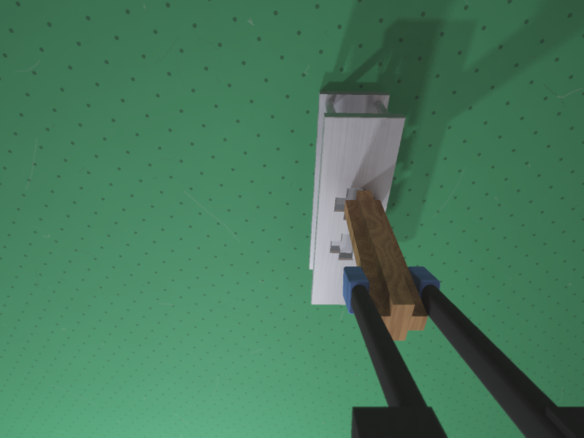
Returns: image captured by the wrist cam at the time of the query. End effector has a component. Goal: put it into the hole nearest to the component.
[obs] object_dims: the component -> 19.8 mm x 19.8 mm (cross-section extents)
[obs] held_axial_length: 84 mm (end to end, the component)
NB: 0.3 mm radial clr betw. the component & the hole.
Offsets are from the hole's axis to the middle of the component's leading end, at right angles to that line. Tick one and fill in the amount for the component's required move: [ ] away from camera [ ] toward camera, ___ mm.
Toward camera, 1.7 mm
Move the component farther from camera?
No
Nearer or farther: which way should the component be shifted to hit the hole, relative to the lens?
Nearer
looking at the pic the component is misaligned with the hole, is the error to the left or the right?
to the right
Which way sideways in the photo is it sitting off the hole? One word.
right
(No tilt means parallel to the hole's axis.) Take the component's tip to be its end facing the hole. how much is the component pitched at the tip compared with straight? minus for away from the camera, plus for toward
-3°
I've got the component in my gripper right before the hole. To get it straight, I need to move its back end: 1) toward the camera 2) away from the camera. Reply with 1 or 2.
2
